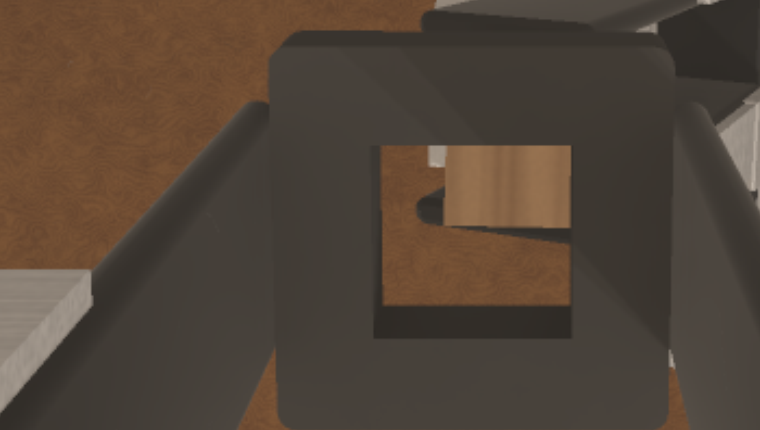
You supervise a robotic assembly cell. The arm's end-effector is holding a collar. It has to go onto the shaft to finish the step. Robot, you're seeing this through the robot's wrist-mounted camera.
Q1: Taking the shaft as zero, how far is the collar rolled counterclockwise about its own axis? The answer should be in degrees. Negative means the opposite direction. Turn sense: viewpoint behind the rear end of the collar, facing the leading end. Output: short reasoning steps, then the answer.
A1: Across its leading end, its midline runs from (288, 214) to (663, 215)
Matched to the shaft, that would run from (288, 209) to (663, 221)
So it's rolled about 2° counterclockwise
=> 2

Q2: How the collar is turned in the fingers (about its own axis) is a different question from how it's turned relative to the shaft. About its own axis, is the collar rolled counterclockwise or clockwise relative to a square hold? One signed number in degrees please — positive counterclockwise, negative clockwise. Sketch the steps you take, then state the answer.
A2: Across its leading end, its midline runs from (288, 214) to (663, 215)
Square in the fingers, that would run from (288, 214) to (663, 215)
So it's rolled about 0°
=> 0
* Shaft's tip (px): (512, 161)
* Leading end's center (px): (476, 215)
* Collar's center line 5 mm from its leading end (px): (473, 231)
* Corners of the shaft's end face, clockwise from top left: (447, 94), (581, 97), (576, 228), (443, 225)
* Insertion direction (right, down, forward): [-0.05, -0.12, 0.99]
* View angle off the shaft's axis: 14 deg
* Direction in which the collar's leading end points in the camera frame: [0.00, -0.15, 0.99]

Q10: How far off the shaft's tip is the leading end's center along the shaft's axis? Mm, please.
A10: Unclear when looking along the axis: roughly 8 to 25 mm. A look from the side would help.
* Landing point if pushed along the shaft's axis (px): (475, 160)
